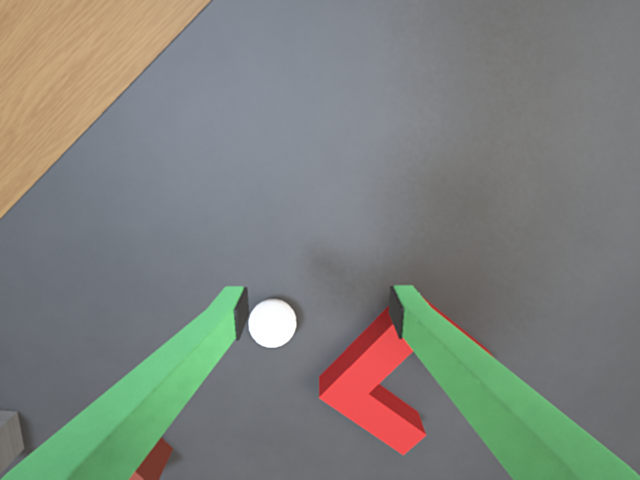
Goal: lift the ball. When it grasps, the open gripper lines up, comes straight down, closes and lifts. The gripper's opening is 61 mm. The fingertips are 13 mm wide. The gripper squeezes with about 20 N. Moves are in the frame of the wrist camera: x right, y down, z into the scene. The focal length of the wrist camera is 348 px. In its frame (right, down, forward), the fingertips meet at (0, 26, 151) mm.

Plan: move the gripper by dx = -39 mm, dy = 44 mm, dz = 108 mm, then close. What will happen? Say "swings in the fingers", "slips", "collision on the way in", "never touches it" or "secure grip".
slips
